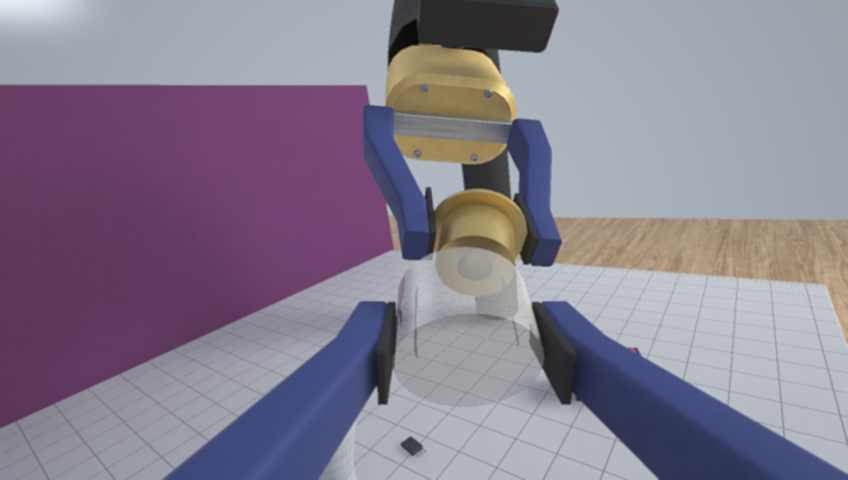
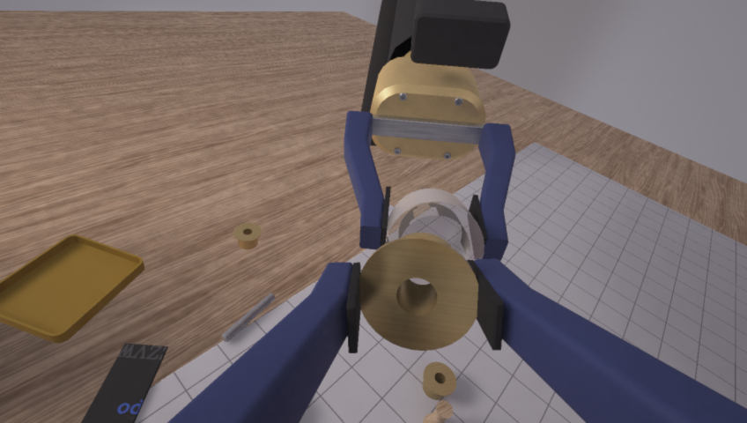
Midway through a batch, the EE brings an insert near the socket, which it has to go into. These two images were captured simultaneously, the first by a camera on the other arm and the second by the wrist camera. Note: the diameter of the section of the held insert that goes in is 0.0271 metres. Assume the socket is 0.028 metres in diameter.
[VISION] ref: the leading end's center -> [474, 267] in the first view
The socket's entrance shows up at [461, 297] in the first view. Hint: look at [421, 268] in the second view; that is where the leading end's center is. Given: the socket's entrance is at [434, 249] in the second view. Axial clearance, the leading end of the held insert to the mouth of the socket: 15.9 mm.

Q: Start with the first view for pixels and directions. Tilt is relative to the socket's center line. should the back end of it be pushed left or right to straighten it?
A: left

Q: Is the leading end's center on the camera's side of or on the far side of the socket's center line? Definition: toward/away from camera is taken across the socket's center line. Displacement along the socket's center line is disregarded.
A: far side

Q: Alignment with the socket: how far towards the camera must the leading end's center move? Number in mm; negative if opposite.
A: 2.7

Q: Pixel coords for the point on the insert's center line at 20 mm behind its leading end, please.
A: [477, 233]

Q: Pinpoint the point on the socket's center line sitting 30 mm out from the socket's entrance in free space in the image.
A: [455, 238]

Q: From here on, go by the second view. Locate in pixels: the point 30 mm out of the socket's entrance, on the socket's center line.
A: [444, 284]

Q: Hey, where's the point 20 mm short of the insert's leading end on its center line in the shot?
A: [417, 294]

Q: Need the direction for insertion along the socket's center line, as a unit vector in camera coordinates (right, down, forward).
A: [0.06, -0.27, 0.96]

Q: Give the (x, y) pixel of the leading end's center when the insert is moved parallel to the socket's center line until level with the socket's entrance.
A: [419, 252]

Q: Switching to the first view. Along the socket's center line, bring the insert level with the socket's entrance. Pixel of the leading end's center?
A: [479, 301]

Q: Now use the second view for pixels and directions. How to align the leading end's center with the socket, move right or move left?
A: right

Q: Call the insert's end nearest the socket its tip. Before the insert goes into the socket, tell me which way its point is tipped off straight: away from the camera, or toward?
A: Away

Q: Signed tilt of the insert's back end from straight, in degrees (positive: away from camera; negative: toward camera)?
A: -2.9°
